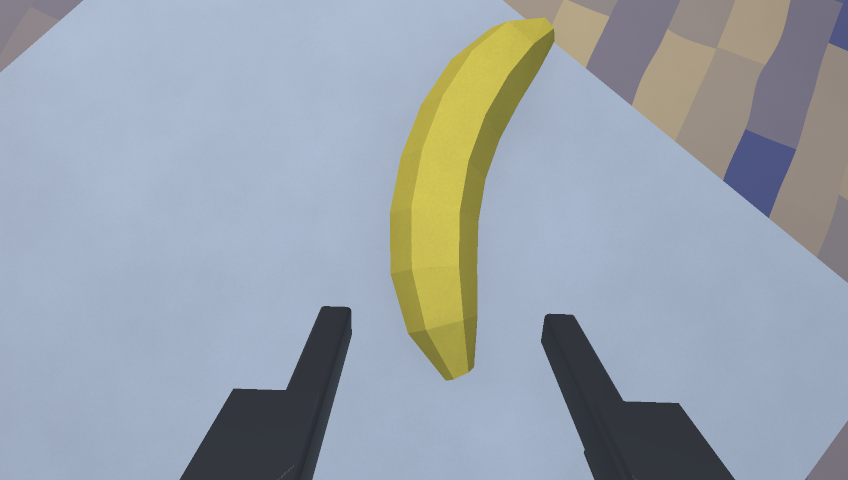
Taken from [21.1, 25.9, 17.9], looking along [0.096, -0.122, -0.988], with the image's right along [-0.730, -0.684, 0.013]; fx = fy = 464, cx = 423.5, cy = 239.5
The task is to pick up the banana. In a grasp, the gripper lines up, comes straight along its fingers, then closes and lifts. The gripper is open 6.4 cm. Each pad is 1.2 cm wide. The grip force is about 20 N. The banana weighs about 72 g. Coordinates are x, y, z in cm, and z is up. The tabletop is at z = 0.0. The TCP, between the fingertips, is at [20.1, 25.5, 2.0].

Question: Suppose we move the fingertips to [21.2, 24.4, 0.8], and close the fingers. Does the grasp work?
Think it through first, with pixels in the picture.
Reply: Open fingertips: [356, 278] and [530, 284]
Their height above the table: 0.8 cm
Way in: clear.
The fingers overlap it by 2.0 cm from their tips.
Width at the pads: 3.1 cm
Once gripped, the pads press on it head-on.
Weight: about 72 g
Center of mass: [458, 172]
The pads can hold that.
Answer: Yes

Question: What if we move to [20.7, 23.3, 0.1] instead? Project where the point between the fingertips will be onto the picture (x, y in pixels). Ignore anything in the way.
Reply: [469, 269]
